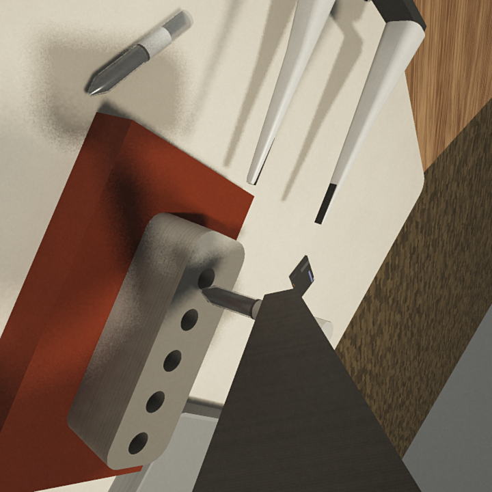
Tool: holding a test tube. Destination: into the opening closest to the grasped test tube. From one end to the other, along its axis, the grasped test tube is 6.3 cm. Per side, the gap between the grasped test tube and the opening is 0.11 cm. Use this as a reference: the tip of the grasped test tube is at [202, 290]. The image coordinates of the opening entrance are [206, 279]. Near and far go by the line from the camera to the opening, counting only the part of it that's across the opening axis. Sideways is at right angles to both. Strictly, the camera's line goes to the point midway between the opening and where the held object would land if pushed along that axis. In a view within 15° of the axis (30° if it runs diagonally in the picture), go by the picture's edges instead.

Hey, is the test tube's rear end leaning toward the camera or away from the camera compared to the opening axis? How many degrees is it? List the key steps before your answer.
If it were straight, the test tube would be seen about 51° from end-on
It's seen about 44° from end-on
Its rear end leans 51 - 44 = 7° toward the camera, so its tip points away from the camera
Final answer: 7° toward
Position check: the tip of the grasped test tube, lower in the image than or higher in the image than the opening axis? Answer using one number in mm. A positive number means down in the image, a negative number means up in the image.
5.3
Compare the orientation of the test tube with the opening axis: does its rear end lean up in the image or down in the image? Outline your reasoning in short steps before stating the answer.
Tip at [202, 290]
50 mm back along its center line: [295, 322]
If it were straight, that would be at [297, 339]
The difference has a component of 14.3 px up in the image
At about 2.82 px/mm, that's 14.3 / 2.82 = 5.1 mm
Its rear end leans asin(5.1 / 50) = 6° that way, so its tip points down in the image
Final answer: up
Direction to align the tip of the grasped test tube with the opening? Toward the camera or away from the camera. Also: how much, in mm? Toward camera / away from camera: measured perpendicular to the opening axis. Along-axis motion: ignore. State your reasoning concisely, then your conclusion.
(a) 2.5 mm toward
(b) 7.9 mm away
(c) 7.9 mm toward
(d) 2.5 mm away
Tip at [202, 290], opening at [206, 279]
Gap along the axis ≈ 2.8 mm
Pushed straight in, it lands at [197, 288]
Its miss has a component of 3.7 px toward the camera
Scale that way ≈ 1.48 px/mm
Offset = 3.7 / 1.48 = 2.5 mm
Final answer: d
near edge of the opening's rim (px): [199, 275]
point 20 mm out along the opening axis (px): [240, 295]
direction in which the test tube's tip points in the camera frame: [-0.72, -0.16, 0.67]
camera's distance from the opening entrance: 20.4 cm
